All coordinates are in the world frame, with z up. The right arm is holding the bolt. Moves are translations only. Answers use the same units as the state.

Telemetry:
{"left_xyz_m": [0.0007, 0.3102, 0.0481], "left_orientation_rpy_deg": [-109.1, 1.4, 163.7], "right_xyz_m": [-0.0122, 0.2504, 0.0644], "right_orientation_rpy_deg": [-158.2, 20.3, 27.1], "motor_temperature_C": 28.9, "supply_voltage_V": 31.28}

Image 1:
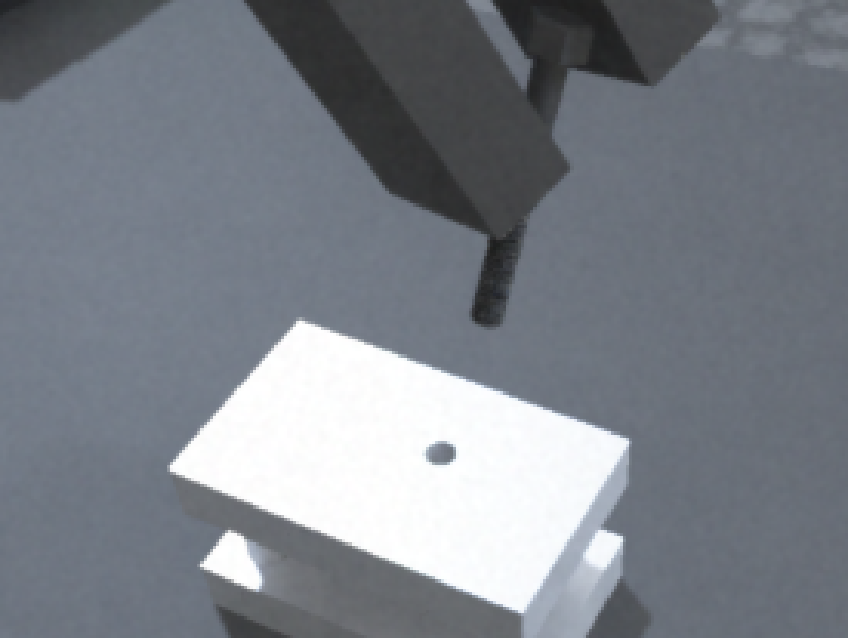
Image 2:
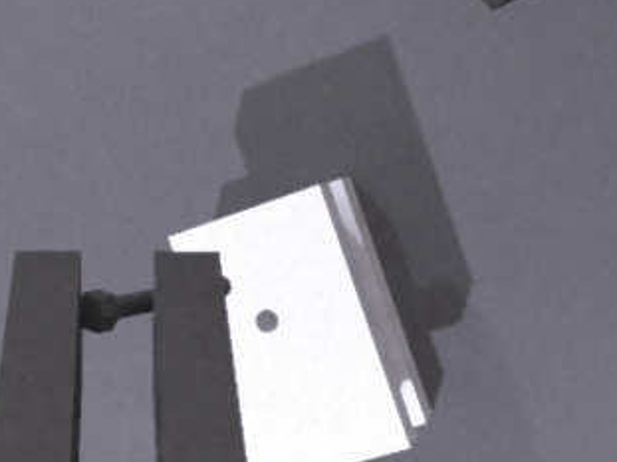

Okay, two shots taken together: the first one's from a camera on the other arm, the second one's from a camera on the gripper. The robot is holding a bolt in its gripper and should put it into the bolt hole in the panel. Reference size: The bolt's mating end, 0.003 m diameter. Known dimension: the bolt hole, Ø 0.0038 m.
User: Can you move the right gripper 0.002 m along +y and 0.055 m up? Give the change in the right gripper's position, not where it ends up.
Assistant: [0.0000, 0.0020, 0.0550]
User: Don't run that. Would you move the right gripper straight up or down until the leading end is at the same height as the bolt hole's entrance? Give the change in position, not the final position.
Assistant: [0.0000, 0.0000, -0.0247]
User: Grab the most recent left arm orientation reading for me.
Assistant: [-109.1, 1.4, 163.7]
